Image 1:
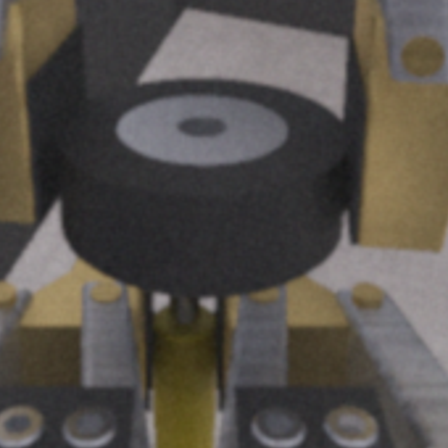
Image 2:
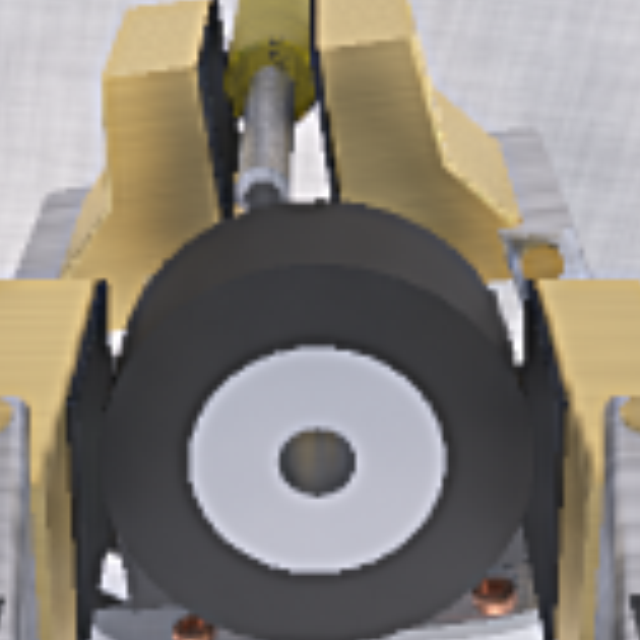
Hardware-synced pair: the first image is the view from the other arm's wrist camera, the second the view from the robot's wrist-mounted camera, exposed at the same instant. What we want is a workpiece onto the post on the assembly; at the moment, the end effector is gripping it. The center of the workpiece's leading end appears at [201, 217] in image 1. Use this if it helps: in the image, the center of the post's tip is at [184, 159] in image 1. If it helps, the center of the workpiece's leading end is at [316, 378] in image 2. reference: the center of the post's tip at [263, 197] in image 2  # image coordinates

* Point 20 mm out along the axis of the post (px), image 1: [184, 40]
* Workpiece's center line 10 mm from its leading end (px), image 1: [202, 150]
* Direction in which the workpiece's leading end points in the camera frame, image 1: [0.00, 0.96, 0.28]
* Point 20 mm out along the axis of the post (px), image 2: [254, 301]
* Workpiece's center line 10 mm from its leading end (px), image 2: [316, 439]
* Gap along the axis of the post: 0.4 mm
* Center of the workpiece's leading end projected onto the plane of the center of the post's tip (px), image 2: [316, 376]
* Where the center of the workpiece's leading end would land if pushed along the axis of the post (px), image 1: [201, 219]

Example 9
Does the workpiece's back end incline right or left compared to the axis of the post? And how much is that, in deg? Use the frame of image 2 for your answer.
0 degrees

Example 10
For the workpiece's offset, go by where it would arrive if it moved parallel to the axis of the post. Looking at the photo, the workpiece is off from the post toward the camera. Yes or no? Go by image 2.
No

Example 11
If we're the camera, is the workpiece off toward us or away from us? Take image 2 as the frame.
away from us

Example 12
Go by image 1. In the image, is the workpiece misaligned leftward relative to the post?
No

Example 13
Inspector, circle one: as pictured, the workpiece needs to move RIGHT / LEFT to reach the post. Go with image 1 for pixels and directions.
Left
